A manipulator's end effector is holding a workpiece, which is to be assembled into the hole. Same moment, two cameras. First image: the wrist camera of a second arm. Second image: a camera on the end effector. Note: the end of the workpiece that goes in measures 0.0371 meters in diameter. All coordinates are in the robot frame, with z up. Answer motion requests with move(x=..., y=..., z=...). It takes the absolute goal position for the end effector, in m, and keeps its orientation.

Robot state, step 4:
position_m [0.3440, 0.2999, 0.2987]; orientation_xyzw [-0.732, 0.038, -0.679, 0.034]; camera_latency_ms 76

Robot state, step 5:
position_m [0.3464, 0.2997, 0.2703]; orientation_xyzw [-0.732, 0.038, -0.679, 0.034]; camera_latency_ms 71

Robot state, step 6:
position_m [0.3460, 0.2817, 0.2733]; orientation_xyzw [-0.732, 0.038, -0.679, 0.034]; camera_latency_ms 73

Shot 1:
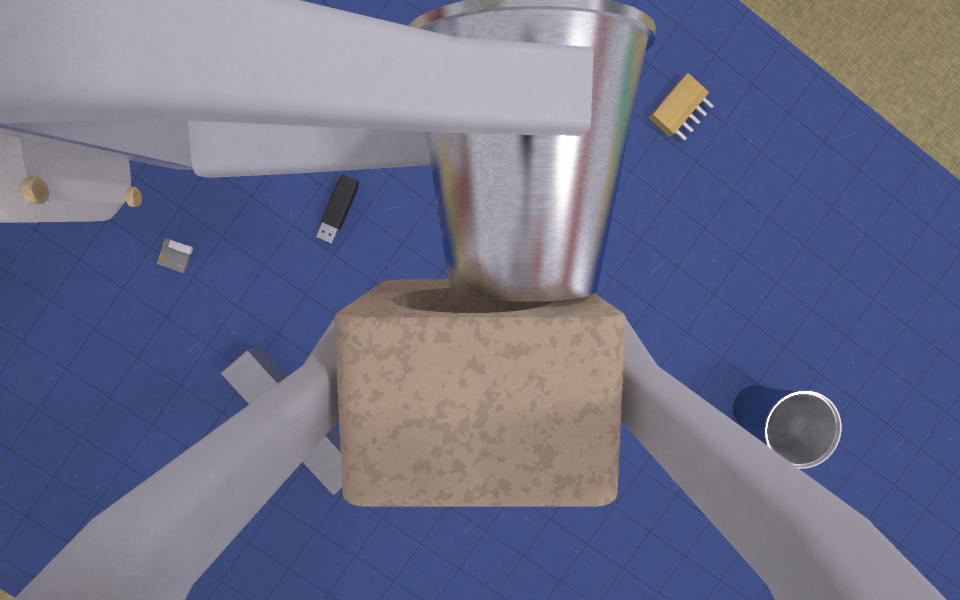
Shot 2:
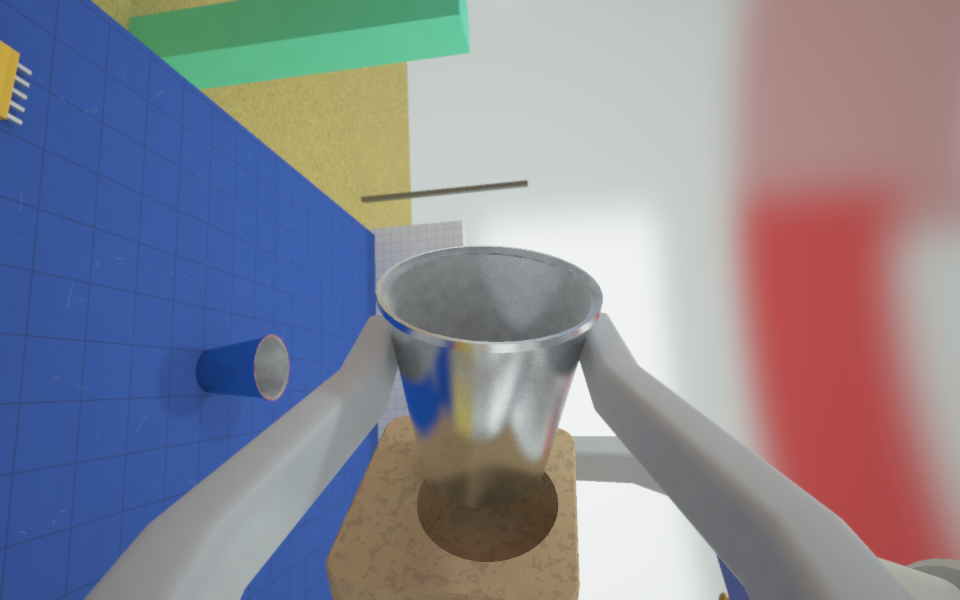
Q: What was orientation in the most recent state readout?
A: [-0.732, 0.038, -0.679, 0.034]

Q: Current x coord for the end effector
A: 0.3460
